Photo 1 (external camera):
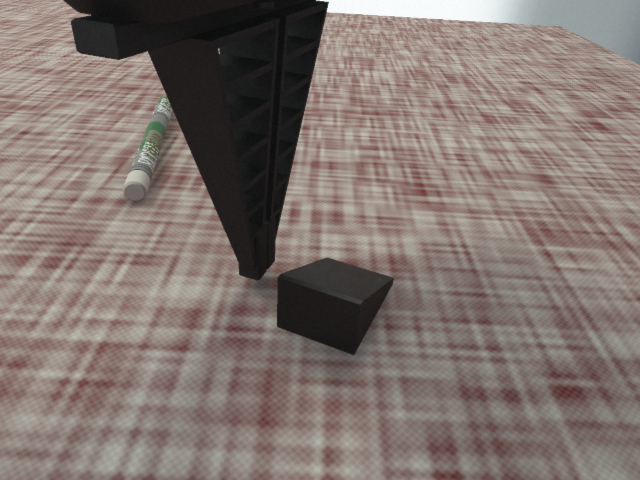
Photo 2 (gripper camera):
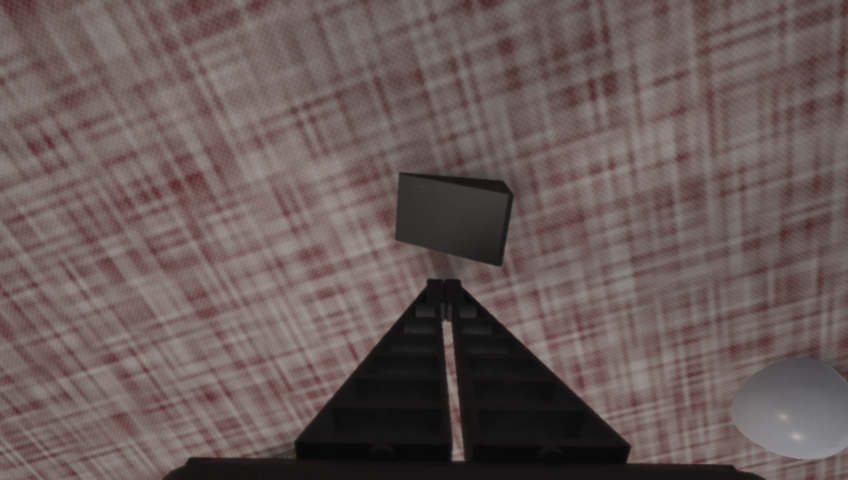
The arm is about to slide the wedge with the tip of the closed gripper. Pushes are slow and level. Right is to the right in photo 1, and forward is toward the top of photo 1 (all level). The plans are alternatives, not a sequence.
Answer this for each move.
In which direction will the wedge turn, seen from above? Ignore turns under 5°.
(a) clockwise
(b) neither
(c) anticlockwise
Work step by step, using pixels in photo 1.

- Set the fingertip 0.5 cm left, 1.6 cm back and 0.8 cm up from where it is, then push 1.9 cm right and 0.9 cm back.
Center of mass: (334, 296)
Path: (237, 275) to (292, 294)
Looking along the push, its line passes 1.3 cm right of the center of mass.
Pushing on the right turns it counterclockwise.
Answer: c

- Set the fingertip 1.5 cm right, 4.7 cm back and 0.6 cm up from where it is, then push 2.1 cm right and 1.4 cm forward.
Center of mass: (334, 296)
Path: (292, 351) to (360, 319)
Looking along the push, its line passes 1.7 cm right of the center of mass.
Pushing on the right turns it counterclockwise.
Answer: c

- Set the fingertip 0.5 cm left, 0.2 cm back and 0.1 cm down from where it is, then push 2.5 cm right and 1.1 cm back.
Center of mass: (334, 296)
Path: (243, 272) to (310, 294)
The line of the push goes through the center of mass.
That leaves almost no lever to turn it.
Answer: b

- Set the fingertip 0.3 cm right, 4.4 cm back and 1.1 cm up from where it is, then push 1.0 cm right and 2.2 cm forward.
Center of mass: (334, 296)
Path: (251, 328) to (289, 283)
Looking along the push, its line passes 1.2 cm left of the center of mass.
Pushing on the left turns it clockwise.
Answer: a

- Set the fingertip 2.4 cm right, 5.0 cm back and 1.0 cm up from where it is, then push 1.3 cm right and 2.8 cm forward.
Center of mass: (334, 296)
Path: (325, 350) to (363, 289)
Looking along the push, its line passes 1.0 cm right of the center of mass.
Pushing on the right turns it counterclockwise.
Answer: c

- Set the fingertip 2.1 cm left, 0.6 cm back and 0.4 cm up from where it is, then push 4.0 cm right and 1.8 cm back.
Center of mass: (334, 296)
Path: (195, 266) to (305, 304)
Looking along the push, its line passes 1.0 cm right of the center of mass.
Pushing on the right turns it counterclockwise.
Answer: c

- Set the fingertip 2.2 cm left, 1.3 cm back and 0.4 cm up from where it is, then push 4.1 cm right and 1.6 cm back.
Center of mass: (334, 296)
Path: (190, 278) to (306, 314)
Looking along the push, its line passes 1.4 cm right of the center of mass.
Pushing on the right turns it counterclockwise.
Answer: c

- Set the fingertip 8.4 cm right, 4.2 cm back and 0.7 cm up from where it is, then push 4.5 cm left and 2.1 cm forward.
Center of mass: (334, 296)
Path: (521, 345) to (366, 294)
The line of the push goes through the center of mass.
That leaves almost no lever to turn it.
Answer: b
